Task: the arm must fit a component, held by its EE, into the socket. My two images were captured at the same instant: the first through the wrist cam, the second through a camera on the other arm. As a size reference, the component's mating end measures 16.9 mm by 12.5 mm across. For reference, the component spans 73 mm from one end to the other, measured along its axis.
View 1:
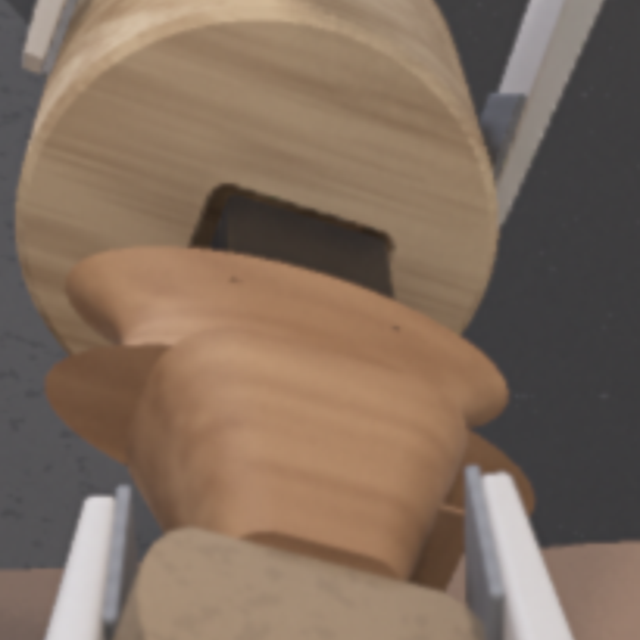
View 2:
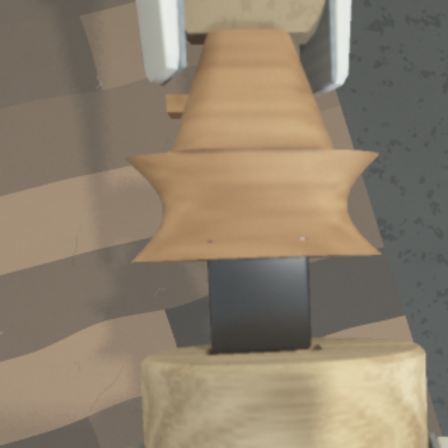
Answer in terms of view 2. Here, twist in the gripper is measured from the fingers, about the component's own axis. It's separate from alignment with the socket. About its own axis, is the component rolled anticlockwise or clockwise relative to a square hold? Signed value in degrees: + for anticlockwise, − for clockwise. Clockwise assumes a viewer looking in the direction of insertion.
-22.0
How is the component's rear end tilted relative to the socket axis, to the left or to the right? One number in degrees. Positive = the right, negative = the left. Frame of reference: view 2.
0.0
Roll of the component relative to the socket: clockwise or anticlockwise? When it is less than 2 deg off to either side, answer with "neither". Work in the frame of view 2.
neither
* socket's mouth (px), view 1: [283, 272]
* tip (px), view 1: [289, 266]
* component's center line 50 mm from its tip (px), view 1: [303, 568]
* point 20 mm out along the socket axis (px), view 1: [286, 373]
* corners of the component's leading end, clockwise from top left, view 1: [233, 193], [383, 240], [342, 335], [195, 292]
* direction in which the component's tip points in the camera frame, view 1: [-0.09, -0.44, 0.89]
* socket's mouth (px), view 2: [263, 348]
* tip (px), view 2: [262, 348]
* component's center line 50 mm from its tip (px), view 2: [249, 58]
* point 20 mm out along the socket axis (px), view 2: [258, 235]
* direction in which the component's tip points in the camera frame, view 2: [0.04, 1.00, 0.08]
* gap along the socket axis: 0.2 mm
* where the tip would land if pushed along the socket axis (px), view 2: [262, 349]
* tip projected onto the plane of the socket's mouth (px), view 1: [289, 265]
